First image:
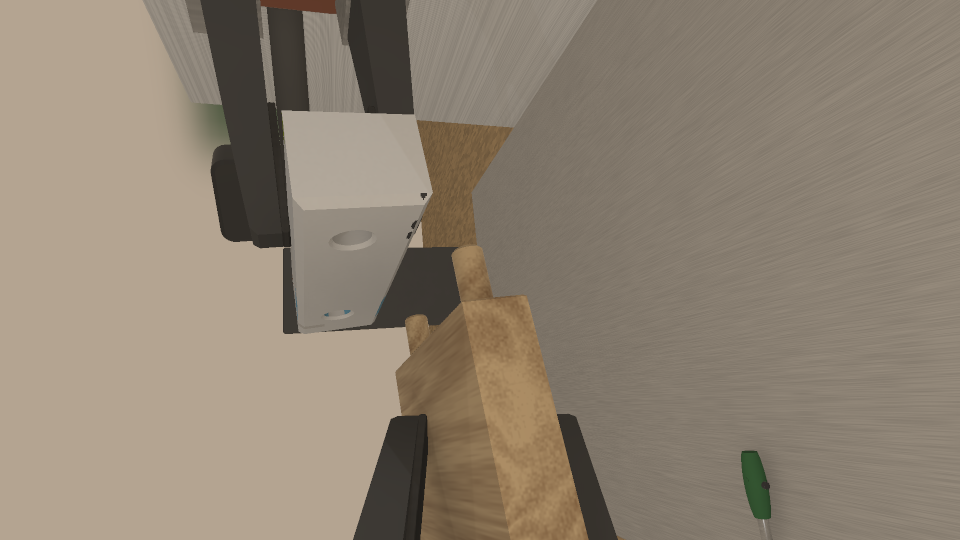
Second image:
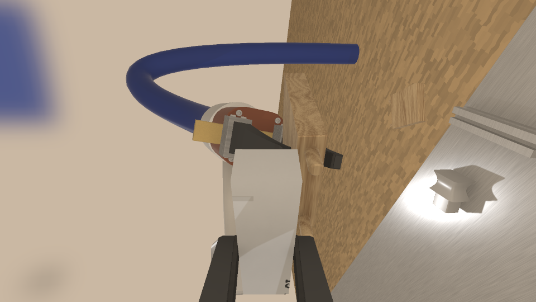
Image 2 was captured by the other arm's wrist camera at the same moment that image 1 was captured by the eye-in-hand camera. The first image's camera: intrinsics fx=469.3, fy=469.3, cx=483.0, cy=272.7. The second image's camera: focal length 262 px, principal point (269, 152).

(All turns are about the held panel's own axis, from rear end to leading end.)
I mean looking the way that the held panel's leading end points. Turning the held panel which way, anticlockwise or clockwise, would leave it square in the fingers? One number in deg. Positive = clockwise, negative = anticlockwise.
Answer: -21
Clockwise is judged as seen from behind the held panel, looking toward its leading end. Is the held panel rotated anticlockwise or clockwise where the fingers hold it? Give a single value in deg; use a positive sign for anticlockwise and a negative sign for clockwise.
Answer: -21
